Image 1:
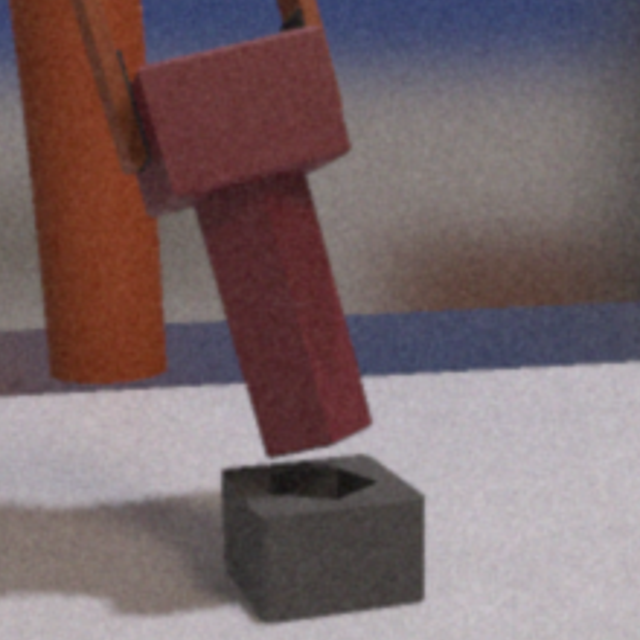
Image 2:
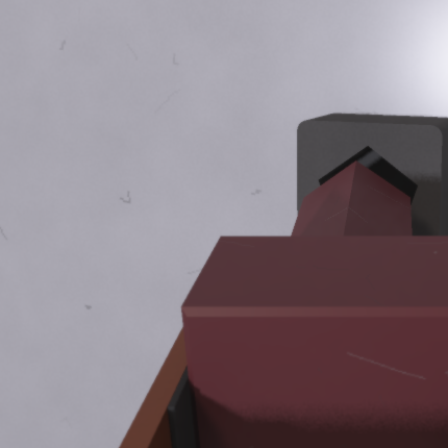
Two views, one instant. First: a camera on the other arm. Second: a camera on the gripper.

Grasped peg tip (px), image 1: (315, 441)
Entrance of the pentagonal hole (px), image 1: (318, 482)
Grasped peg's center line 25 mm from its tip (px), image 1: (287, 341)
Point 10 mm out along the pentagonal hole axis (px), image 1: (317, 442)
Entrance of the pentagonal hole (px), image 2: (367, 199)
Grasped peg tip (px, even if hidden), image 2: (357, 212)
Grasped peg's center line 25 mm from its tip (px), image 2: (352, 252)
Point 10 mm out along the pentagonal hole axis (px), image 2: (357, 206)
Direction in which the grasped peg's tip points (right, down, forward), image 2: [0.00, -0.33, 0.94]
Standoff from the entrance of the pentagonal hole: 9.9 mm
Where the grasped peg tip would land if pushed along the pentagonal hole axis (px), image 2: (367, 205)
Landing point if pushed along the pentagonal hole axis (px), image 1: (316, 480)
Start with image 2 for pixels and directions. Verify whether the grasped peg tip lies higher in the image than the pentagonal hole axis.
No
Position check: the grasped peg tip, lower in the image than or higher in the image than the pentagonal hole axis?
Lower
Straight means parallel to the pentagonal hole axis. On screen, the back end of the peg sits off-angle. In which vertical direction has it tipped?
Down
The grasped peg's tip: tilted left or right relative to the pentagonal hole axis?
Left
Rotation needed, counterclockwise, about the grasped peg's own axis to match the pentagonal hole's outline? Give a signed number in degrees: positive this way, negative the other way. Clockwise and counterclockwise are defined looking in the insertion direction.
-0.1
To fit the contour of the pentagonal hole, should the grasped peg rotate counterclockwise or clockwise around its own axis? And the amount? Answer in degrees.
0.1° clockwise
